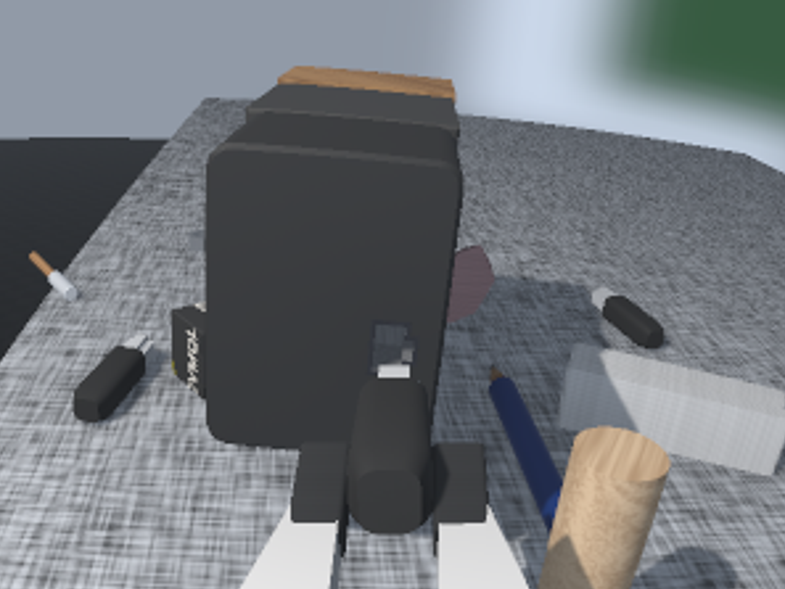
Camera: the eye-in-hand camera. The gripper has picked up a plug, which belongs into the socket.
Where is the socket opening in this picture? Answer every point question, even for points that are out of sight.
(388, 349)
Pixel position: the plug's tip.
(395, 390)
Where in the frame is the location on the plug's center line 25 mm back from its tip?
(393, 430)
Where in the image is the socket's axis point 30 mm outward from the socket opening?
(383, 414)
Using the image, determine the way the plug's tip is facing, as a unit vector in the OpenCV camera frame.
[-0.02, -0.30, 0.95]
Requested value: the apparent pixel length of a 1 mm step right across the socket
4.4
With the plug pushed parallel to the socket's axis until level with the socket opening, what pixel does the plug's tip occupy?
(396, 365)
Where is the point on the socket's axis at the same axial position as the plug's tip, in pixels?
(386, 373)
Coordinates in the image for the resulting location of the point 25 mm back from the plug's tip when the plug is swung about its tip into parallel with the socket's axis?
(391, 452)
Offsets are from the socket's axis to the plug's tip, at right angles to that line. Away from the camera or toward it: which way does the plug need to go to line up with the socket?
toward
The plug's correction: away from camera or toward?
Toward the camera.
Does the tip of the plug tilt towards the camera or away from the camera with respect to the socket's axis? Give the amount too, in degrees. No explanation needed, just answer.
10.9° away
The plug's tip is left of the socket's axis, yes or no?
no
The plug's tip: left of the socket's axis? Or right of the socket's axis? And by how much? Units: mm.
2.1 mm right
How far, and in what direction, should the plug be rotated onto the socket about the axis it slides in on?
6.5 degrees clockwise
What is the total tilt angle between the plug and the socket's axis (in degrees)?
10.9
